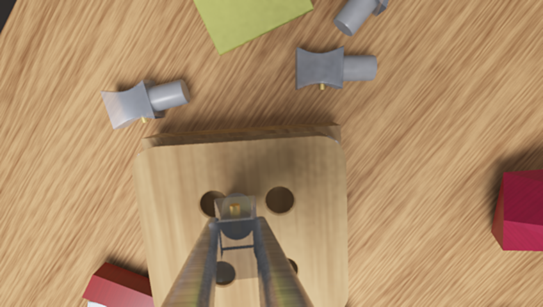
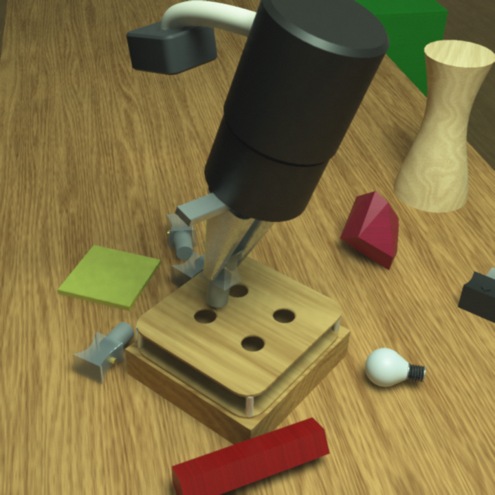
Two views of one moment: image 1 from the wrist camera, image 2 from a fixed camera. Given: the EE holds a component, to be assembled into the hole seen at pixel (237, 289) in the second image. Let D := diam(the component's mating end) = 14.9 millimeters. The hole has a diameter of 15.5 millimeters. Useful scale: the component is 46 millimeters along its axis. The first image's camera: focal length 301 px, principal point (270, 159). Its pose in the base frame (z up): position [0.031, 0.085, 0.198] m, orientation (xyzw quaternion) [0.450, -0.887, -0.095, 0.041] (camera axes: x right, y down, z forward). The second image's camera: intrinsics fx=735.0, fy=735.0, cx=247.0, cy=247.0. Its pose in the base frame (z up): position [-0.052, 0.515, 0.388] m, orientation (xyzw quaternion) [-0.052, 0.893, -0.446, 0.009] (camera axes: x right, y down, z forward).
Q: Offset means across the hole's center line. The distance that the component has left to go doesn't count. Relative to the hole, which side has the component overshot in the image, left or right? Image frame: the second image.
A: Left
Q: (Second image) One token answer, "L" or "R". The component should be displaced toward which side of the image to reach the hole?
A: R
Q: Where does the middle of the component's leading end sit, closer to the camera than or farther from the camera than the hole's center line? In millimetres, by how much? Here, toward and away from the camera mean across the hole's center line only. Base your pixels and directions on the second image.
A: 17.6 mm closer
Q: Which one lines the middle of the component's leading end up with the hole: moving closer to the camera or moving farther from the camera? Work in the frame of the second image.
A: farther
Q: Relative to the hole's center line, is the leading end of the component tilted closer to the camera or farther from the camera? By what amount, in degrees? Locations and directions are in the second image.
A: 5.0° closer
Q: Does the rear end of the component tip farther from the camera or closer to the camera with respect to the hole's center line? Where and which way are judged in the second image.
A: farther
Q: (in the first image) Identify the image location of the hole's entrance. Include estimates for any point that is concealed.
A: (279, 200)
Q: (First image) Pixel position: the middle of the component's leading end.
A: (236, 206)
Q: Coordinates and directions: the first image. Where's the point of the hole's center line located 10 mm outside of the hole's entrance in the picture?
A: (280, 207)
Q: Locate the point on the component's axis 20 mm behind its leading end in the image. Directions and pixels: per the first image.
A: (236, 221)
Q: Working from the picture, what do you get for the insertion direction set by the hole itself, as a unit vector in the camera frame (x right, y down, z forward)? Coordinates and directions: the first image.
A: [0.01, -0.20, 0.98]
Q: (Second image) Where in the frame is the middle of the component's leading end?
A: (217, 301)
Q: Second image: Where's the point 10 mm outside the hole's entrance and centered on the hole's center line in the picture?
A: (237, 278)
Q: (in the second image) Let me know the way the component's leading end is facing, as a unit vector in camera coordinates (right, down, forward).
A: [-0.12, 0.84, 0.53]
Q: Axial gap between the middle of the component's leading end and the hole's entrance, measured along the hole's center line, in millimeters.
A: 3.9 mm
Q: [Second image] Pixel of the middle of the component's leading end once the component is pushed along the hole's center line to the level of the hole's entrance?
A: (217, 305)
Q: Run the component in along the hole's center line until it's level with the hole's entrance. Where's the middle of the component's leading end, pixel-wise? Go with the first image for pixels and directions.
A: (237, 203)
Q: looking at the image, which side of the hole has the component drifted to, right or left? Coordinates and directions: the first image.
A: left
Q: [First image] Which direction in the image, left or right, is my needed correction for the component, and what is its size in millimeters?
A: Right, 21.9 mm
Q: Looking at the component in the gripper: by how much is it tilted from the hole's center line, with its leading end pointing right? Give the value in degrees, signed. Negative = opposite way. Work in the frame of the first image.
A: -7.0
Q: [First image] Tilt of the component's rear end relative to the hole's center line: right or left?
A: right
